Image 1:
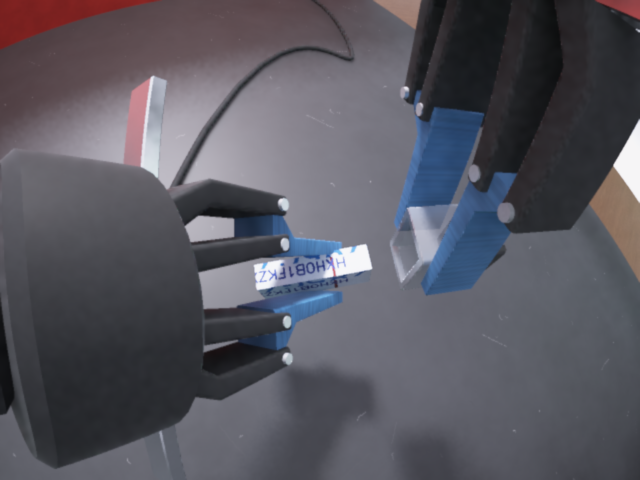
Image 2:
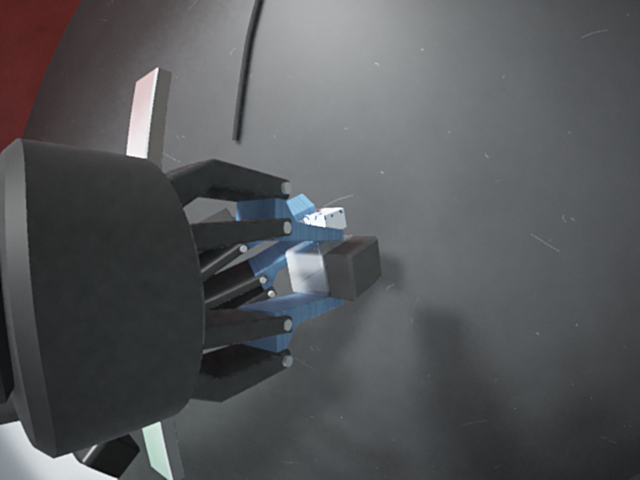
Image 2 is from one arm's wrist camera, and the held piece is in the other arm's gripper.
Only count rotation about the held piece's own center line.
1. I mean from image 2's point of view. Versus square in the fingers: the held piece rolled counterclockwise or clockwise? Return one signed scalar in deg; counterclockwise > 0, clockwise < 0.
-24
